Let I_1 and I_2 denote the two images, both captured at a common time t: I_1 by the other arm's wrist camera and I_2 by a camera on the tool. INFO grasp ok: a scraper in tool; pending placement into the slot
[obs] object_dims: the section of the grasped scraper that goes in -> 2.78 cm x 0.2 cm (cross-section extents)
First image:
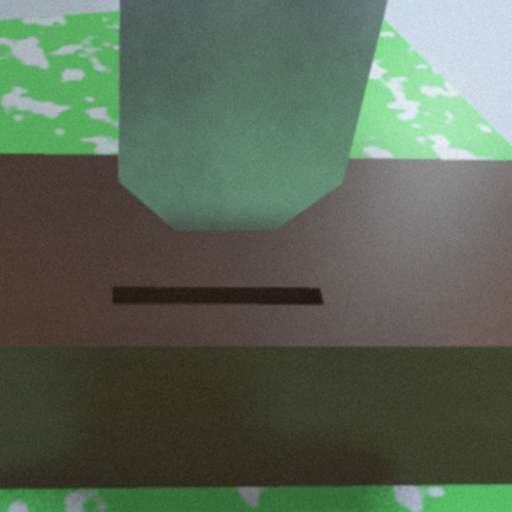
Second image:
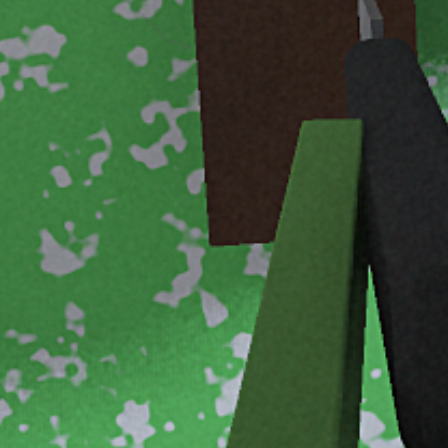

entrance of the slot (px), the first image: [217, 295]
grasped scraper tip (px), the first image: [224, 227]
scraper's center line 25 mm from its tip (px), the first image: [247, 47]
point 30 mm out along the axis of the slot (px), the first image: [240, 91]
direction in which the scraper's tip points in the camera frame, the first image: [-0.05, 0.61, 0.79]
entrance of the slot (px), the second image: [367, 30]
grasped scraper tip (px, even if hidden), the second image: [363, 42]
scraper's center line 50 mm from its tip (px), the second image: [386, 117]
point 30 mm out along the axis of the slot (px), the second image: [366, 67]
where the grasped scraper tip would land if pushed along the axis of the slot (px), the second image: [364, 30]
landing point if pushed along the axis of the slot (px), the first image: [217, 292]
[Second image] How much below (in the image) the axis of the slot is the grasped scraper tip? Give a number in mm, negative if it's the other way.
0.0
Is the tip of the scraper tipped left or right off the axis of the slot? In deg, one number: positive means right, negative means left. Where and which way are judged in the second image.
-5
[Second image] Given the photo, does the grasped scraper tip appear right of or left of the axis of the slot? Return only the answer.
left
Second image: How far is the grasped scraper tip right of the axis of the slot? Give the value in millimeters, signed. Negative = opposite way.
-0.7
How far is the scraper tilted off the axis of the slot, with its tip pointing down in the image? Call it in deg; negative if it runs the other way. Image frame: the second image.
0
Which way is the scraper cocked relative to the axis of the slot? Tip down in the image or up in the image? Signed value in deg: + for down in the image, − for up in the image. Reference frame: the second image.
0
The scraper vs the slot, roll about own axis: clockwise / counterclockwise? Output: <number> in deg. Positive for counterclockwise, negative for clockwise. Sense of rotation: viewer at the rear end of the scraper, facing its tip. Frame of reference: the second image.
+1
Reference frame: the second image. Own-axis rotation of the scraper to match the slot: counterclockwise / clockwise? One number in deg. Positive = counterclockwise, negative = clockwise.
-1
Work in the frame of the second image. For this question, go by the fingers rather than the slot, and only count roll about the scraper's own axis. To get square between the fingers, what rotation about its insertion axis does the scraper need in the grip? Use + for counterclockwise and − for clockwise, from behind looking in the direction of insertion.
-2°
